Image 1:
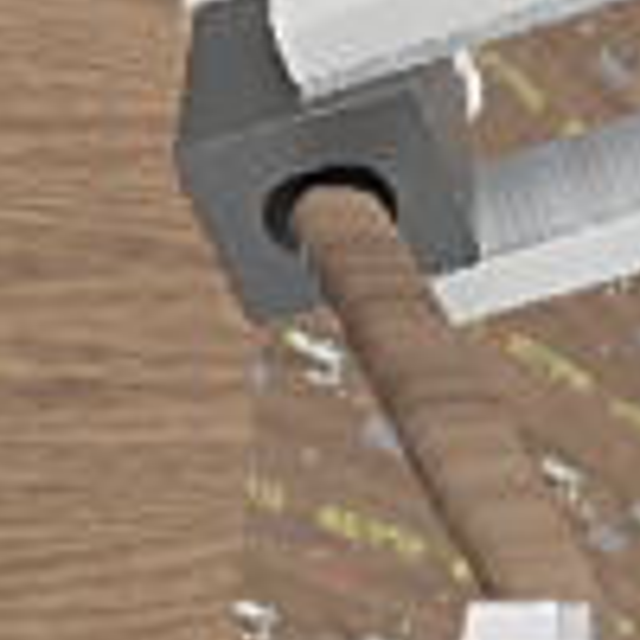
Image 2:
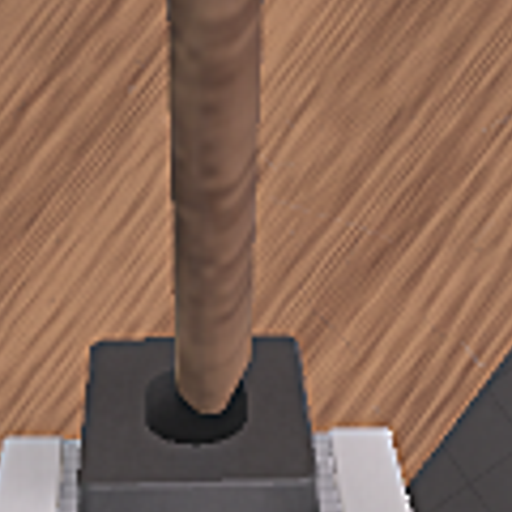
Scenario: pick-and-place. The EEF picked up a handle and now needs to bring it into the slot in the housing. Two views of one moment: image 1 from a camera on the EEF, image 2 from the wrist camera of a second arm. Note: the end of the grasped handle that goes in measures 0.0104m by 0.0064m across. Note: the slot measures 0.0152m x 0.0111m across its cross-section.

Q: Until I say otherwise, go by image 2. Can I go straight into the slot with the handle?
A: No. Swing the handle's back end 15 deg away from the camera, pivoting on its leading end. Twist it 23 deg counterclockwise, as seen from its back end. Move the handle 1.9 mm left. Then slide it straight in.
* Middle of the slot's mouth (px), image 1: (330, 211)
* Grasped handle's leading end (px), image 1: (328, 203)
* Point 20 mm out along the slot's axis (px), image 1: (327, 311)
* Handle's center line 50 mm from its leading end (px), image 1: (455, 433)
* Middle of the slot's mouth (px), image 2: (195, 403)
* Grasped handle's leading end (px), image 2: (213, 392)
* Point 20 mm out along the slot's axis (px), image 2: (191, 239)
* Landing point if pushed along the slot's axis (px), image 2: (213, 405)
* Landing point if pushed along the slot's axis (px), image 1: (328, 195)
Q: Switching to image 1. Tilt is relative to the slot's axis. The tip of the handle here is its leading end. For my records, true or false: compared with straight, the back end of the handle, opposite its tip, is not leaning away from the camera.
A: True
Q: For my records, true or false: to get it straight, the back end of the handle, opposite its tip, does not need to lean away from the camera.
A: False
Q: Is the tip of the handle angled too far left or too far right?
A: Too far left
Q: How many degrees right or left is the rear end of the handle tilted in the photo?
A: 14° right.
